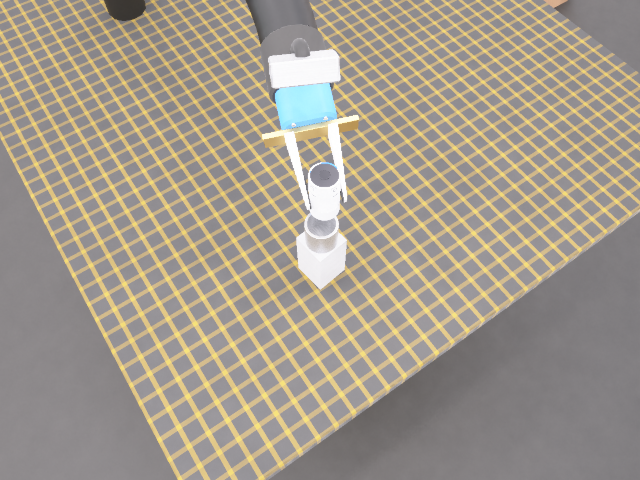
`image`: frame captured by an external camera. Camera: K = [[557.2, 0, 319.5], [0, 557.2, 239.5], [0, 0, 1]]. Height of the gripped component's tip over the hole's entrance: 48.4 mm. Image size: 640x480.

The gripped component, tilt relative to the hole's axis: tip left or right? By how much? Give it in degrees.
0°

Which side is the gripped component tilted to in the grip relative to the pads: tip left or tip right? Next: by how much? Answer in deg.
4° left

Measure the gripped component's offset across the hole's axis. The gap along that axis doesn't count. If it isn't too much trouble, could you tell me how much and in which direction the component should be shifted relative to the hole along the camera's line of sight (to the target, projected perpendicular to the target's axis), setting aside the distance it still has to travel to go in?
8 mm away from the camera

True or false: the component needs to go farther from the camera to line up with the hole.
True

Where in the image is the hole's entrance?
[321, 223]

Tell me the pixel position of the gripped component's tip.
[324, 207]

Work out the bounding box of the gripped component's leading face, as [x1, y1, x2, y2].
[309, 195, 339, 220]

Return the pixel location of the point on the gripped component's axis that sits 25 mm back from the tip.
[324, 195]

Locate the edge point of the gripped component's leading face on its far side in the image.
[324, 195]

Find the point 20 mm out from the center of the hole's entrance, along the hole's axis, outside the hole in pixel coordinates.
[321, 214]

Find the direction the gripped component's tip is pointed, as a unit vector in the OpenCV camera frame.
[0.00, 0.48, 0.88]

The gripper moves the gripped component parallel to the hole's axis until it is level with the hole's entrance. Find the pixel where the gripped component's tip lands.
[324, 229]

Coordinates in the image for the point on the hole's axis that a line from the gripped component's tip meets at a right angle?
[321, 201]
